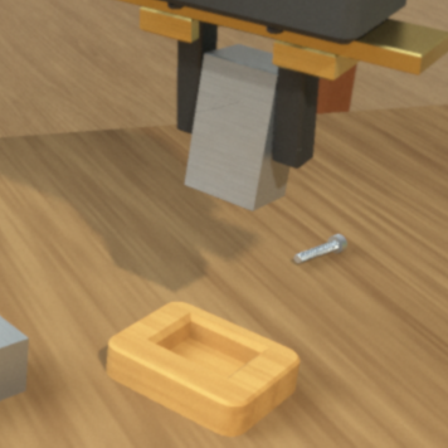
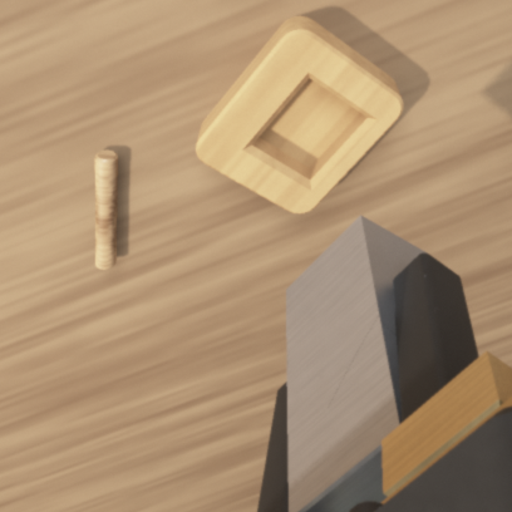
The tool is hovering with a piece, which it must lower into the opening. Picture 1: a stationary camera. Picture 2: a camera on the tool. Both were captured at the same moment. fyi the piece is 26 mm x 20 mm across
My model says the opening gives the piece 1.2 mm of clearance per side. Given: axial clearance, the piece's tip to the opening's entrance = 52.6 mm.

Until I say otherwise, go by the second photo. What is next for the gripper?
Swing the piece's back end 2° closer to the camera, pivoting on its tip. Move the piece 8.2 mm left and 4.3 mm closer to the camera. Then guide it straight in.
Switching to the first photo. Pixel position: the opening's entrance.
x=208, y=343
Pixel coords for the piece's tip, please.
x=234, y=191
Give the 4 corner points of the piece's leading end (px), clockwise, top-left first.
x=186, y=185, x=217, y=172, x=282, y=196, x=252, y=211
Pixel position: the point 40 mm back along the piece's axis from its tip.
x=254, y=74
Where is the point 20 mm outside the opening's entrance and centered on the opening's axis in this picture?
x=214, y=291
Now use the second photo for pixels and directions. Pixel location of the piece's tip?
x=357, y=270
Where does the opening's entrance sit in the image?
x=310, y=134
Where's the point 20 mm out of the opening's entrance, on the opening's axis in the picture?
x=312, y=173
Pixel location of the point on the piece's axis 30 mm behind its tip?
x=377, y=399
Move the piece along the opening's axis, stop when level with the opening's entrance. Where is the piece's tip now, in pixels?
x=338, y=143
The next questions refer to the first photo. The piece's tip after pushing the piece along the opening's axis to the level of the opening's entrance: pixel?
x=216, y=331
